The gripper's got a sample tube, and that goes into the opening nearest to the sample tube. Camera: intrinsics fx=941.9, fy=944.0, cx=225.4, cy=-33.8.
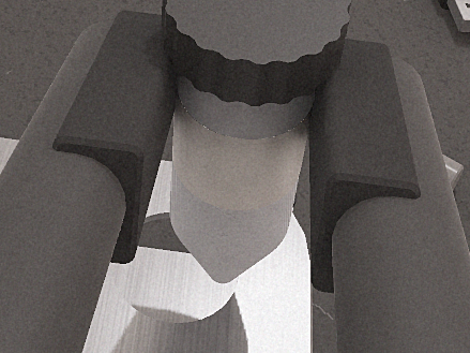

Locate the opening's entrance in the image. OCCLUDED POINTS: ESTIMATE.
(175, 264)
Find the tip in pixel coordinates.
(222, 270)
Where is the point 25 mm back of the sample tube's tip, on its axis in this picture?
(234, 172)
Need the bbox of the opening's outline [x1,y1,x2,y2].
[111, 212, 238, 322]
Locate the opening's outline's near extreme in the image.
(163, 321)
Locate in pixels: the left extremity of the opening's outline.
(113, 251)
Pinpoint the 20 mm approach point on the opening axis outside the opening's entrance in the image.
(189, 182)
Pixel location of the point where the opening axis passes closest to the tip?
(176, 257)
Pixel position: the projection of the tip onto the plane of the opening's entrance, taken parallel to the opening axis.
(220, 277)
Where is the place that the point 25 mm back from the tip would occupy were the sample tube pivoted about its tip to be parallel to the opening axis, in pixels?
(245, 165)
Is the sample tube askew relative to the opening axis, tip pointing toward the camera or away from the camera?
Away
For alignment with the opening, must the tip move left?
Yes
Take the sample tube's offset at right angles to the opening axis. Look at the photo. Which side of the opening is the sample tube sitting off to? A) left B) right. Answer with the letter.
B
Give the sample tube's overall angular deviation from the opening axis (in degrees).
4.7
